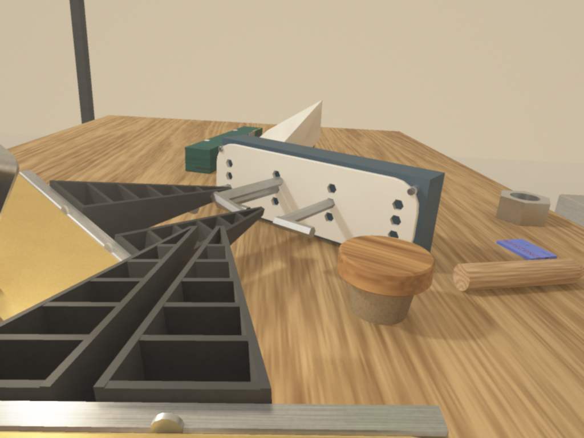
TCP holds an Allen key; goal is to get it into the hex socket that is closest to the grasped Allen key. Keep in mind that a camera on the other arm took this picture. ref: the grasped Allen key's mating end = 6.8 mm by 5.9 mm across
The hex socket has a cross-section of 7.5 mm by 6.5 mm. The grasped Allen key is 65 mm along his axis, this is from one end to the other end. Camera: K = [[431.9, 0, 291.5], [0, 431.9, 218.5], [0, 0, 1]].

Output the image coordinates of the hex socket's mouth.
(276, 175)

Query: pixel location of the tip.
(280, 180)

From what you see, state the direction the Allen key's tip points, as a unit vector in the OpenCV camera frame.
[0.59, -0.24, 0.77]

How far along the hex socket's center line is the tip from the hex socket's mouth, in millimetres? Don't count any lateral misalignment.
0.2 mm

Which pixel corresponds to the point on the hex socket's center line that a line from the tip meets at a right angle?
(276, 175)

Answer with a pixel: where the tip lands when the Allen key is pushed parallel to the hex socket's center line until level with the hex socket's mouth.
(280, 180)

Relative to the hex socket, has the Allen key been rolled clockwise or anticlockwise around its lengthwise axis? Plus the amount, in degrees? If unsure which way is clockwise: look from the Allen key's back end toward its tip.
Unclear from this view: probably between 33 deg clockwise and 0 deg. A closer look or another angle would help.

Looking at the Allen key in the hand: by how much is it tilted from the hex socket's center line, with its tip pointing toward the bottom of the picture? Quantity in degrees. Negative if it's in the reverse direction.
0

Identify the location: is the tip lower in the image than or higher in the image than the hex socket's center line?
lower

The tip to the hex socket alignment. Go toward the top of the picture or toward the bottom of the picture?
up

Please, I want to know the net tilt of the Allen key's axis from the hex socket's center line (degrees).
0 deg
